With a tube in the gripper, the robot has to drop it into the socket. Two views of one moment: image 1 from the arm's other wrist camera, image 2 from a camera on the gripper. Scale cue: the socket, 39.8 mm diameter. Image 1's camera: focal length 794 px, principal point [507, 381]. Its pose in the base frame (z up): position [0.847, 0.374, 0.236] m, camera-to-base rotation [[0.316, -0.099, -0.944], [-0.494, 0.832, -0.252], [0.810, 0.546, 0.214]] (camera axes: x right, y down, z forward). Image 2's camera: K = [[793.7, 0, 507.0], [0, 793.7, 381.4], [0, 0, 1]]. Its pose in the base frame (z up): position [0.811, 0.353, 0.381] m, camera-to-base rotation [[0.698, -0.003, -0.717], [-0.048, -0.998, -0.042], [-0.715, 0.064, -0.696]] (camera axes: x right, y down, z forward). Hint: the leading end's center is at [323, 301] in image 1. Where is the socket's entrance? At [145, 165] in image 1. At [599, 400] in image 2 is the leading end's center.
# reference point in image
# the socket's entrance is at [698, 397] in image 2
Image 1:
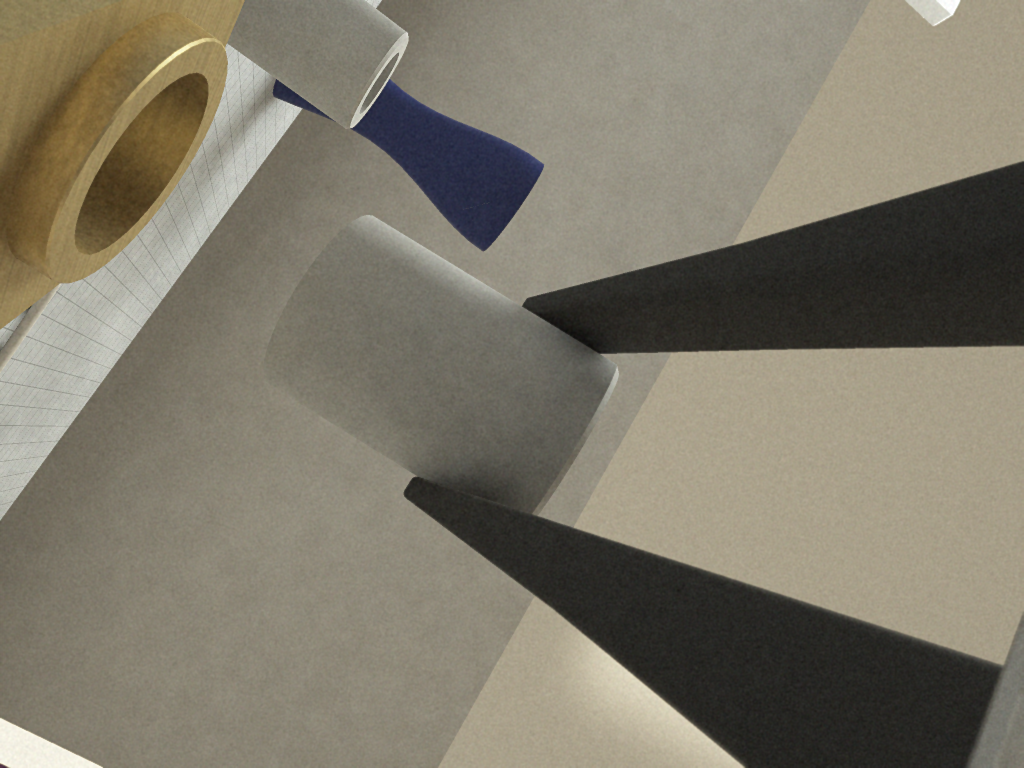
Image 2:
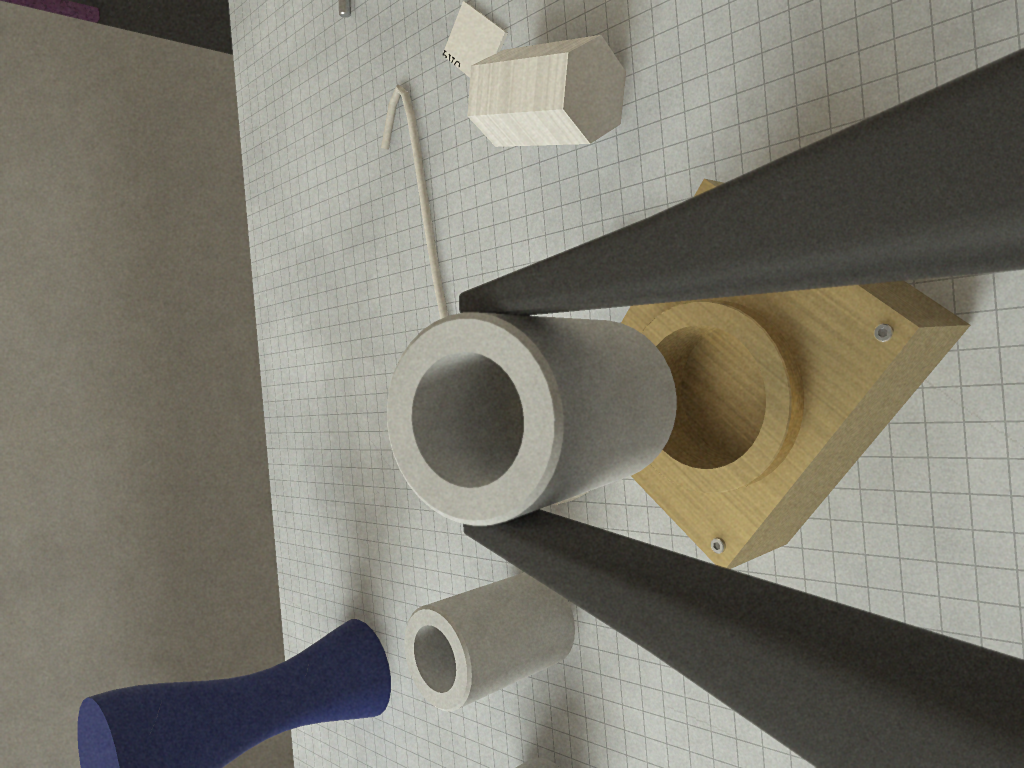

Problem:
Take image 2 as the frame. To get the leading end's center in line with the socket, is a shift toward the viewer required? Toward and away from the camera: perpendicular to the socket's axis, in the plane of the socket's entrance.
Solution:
yes
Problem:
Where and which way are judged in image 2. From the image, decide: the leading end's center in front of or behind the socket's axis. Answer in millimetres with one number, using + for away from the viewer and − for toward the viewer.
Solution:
2.1
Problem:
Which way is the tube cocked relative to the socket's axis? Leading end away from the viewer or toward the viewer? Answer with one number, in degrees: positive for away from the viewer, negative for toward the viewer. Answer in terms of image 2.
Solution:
14.1
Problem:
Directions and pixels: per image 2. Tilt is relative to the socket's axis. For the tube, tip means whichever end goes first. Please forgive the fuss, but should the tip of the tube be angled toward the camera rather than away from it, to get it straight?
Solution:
Yes
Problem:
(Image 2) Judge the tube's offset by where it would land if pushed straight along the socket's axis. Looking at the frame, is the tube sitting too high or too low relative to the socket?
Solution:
Too high
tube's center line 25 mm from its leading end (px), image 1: [430, 367]
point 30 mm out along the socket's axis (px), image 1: [286, 259]
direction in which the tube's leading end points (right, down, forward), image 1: [-0.85, -0.52, 0.03]
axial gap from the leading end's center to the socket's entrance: 40.2 mm
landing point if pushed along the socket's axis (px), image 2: [691, 388]
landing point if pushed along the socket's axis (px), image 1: [139, 179]
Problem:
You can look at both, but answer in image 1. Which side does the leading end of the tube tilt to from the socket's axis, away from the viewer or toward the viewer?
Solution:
away
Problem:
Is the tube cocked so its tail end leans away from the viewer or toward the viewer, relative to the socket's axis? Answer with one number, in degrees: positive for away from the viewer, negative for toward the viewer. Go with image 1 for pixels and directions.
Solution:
-13.9
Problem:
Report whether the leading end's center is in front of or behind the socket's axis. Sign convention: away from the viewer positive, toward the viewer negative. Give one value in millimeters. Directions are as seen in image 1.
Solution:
1.8
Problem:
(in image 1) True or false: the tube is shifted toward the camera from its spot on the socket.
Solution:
False
